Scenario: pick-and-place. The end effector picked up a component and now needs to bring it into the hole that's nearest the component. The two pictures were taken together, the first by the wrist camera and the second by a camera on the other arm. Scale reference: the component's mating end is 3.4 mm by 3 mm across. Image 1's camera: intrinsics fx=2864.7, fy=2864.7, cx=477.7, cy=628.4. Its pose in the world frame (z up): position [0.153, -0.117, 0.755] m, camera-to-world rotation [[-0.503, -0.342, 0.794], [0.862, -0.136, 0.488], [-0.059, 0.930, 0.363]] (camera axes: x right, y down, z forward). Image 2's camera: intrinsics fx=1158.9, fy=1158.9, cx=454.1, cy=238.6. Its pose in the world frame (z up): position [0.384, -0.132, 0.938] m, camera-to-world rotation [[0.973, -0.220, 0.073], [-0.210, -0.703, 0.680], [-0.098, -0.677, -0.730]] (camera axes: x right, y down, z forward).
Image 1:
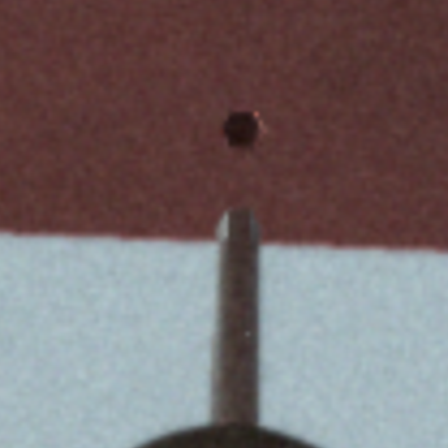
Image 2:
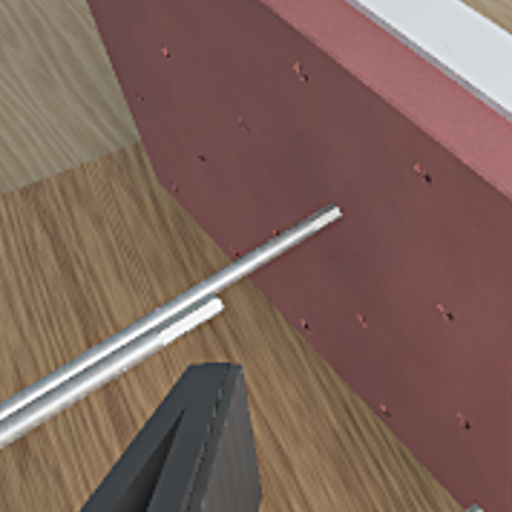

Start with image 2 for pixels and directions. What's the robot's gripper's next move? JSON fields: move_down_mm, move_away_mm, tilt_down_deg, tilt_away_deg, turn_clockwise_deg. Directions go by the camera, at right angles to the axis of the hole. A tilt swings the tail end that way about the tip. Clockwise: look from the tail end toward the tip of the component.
{"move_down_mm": 0.0, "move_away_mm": 0.0, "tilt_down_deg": 0, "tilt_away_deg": 0, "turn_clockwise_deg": 0}
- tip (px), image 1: [239, 225]
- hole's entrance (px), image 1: [242, 129]
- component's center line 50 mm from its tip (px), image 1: [234, 405]
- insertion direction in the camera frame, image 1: [-0.07, -0.37, 0.93]
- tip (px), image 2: [218, 300]
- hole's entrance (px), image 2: [423, 173]
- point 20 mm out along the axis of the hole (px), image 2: [320, 237]
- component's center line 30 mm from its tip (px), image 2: [31, 415]
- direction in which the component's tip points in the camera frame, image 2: [0.78, -0.51, 0.37]
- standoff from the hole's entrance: 38.2 mm
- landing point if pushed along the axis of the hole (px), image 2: [423, 173]
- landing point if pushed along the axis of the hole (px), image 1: [242, 129]

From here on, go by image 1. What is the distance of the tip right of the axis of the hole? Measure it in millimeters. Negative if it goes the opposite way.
0.0
